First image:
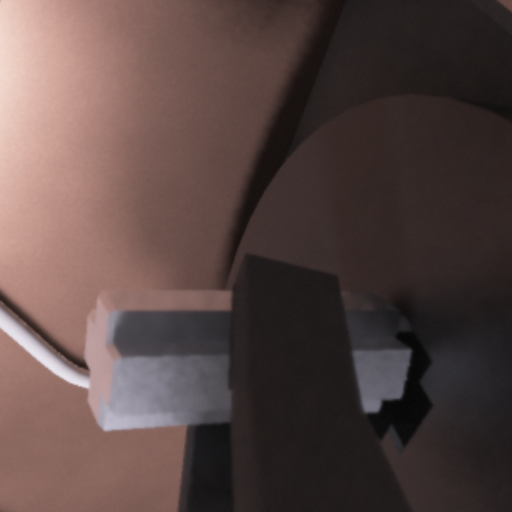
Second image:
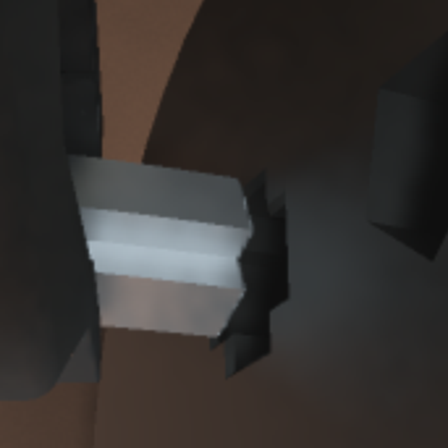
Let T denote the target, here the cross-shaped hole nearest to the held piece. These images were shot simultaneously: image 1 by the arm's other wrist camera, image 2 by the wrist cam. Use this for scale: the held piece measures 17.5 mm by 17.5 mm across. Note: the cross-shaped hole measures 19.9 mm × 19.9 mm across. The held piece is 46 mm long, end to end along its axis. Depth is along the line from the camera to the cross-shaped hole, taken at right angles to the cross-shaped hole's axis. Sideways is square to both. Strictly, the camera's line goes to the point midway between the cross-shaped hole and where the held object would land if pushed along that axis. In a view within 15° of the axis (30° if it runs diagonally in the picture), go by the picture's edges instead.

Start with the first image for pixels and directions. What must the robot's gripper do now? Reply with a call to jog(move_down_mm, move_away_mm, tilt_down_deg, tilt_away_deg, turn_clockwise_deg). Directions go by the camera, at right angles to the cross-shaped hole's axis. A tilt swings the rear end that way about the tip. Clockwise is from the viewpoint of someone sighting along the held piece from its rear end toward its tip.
jog(4.4, 0.3, 0, 0, 24)

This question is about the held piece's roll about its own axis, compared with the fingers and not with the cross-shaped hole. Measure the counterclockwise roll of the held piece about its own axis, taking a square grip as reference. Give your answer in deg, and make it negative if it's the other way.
23.6

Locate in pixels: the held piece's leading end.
(379, 351)

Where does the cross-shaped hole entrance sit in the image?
(386, 378)

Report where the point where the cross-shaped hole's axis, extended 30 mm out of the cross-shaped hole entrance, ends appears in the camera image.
(215, 386)

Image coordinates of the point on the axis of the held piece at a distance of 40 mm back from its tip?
(140, 358)

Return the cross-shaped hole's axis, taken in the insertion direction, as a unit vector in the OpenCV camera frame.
[0.91, 0.02, 0.42]

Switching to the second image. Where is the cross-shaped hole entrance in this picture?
(245, 275)

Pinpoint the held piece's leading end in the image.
(222, 257)

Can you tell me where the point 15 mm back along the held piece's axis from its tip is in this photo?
(96, 242)

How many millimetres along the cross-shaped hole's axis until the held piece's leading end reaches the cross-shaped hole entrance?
1.3 mm

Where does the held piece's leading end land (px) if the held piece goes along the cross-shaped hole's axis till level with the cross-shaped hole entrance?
(233, 259)

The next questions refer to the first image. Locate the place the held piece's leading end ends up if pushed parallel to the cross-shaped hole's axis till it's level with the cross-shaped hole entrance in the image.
(386, 351)
